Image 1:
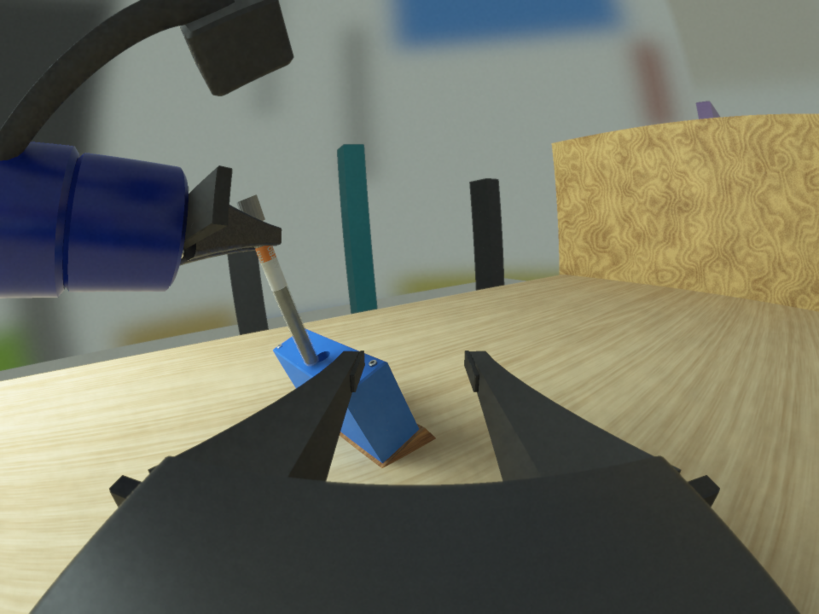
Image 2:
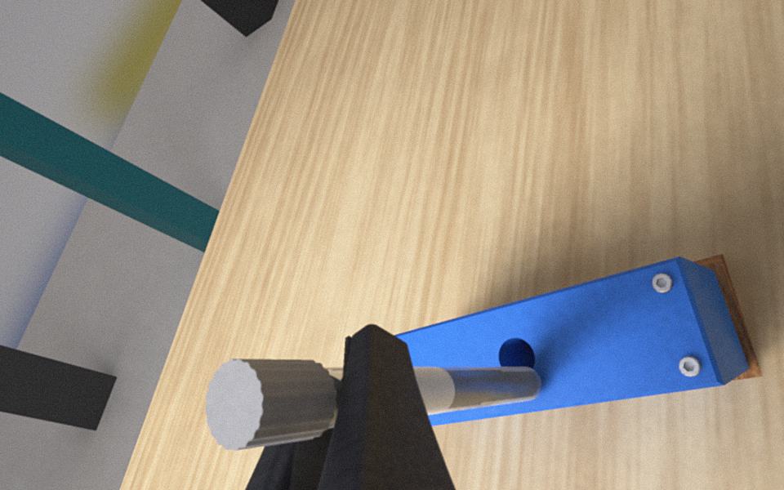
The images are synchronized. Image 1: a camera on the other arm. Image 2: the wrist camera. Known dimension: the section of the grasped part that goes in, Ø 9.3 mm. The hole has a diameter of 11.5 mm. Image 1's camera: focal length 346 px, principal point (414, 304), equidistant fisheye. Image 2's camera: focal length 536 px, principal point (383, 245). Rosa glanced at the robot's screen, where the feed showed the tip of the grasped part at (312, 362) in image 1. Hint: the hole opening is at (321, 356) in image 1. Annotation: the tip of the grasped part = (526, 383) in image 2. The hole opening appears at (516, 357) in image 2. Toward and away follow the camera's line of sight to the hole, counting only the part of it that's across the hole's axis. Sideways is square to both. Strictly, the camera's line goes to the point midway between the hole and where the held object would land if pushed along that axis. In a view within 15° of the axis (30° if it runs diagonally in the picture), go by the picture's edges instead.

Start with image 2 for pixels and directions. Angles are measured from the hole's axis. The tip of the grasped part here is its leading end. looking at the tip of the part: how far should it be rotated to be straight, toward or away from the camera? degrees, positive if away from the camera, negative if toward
-3.9°

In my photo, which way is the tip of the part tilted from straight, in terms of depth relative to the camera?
Away from the camera

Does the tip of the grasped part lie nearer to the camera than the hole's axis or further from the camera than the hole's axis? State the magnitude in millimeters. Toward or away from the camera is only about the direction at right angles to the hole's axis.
Nearer, 2.3 mm

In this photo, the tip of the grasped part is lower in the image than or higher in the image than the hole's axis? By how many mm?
Lower, 7.6 mm

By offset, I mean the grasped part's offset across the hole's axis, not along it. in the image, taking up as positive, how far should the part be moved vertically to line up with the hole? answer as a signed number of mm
+7.6 mm

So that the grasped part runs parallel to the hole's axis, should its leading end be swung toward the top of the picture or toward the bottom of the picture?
Up

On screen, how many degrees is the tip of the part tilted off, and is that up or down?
3.2°, down
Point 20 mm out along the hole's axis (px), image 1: (307, 330)
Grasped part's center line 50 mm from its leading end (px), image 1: (280, 288)
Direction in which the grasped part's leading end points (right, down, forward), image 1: [0.24, 0.87, 0.43]
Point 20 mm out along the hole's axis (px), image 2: (482, 361)
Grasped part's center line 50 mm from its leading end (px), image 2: (437, 389)
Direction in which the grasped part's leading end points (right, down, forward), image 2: [0.59, 0.18, 0.79]
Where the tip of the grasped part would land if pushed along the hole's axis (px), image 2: (529, 383)
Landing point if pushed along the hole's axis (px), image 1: (313, 364)
